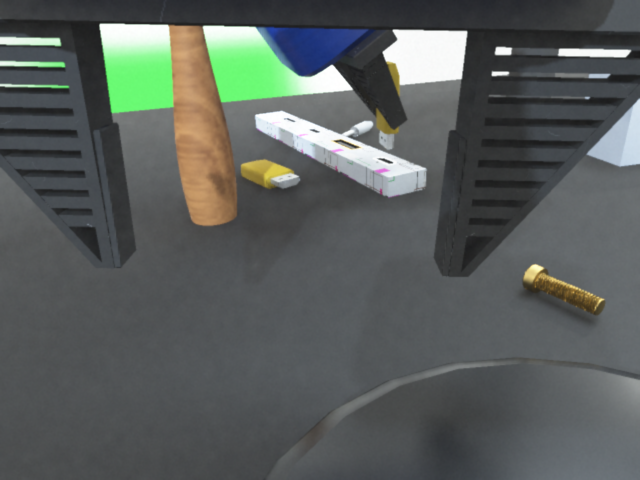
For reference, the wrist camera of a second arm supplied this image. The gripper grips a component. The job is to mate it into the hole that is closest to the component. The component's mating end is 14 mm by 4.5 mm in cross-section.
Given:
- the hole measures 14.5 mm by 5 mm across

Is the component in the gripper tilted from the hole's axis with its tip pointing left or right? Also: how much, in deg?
0 degrees
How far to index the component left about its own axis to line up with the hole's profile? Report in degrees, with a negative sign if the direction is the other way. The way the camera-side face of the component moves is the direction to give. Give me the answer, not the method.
-16
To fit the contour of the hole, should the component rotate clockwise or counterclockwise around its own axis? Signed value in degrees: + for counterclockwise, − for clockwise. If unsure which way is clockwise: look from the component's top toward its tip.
16
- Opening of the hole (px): [385, 160]
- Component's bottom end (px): [387, 146]
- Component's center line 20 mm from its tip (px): [387, 110]
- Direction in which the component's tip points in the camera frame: [0.05, 0.90, 0.43]
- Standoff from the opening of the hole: 8 mm
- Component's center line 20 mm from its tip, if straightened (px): [387, 110]
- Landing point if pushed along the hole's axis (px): [386, 160]
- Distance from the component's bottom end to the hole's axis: 1 mm
